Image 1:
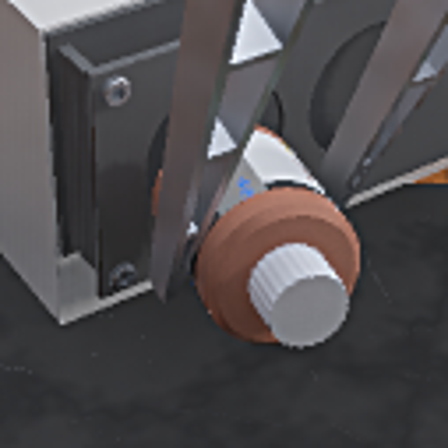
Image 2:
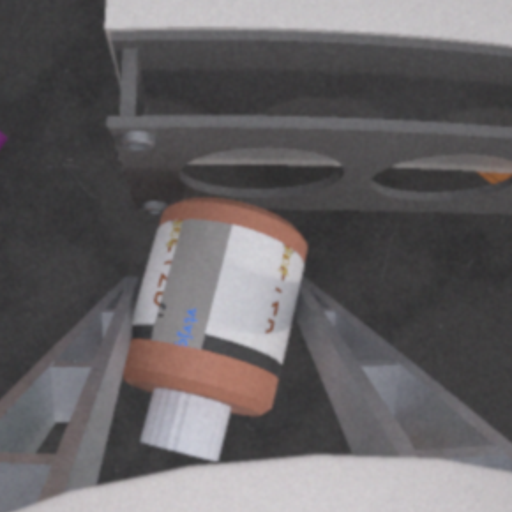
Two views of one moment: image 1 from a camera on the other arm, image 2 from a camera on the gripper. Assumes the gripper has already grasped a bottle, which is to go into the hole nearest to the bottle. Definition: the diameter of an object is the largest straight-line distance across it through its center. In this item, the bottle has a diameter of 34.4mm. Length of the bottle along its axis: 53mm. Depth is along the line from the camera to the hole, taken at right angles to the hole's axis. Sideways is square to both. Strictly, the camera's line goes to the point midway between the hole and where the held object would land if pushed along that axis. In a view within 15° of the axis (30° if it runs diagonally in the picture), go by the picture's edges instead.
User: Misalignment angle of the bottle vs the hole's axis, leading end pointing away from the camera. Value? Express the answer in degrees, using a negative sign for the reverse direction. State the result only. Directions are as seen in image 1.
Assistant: 14.1
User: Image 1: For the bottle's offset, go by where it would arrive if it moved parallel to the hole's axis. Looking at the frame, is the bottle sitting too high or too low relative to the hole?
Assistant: Too low
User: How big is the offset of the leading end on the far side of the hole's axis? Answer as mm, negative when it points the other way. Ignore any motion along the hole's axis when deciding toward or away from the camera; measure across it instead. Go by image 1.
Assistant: -3
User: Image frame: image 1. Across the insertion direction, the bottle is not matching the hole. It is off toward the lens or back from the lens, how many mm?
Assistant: Toward the lens, 3 mm.
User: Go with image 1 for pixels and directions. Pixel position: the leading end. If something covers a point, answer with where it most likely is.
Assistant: (222, 186)
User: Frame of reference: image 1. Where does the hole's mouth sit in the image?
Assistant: (216, 147)
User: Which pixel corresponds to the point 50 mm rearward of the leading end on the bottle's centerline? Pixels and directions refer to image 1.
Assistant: (304, 303)
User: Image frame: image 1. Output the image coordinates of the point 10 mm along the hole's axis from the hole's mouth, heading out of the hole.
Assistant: (240, 168)
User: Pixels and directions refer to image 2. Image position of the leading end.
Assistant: (236, 226)
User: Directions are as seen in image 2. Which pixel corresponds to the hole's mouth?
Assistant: (261, 175)
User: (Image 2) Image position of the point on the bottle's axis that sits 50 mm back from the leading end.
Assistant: (182, 438)
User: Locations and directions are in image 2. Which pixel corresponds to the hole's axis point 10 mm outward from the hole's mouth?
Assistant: (262, 216)
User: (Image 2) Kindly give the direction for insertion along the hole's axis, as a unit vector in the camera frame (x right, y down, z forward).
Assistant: [0.00, -0.99, 0.14]
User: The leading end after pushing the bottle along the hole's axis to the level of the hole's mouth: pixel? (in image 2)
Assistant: (235, 177)
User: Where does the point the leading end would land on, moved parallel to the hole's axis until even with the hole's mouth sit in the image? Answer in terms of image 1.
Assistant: (194, 160)
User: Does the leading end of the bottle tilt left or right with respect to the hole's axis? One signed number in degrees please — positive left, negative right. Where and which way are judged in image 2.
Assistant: -13.6
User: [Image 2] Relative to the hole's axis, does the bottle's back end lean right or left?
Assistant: left
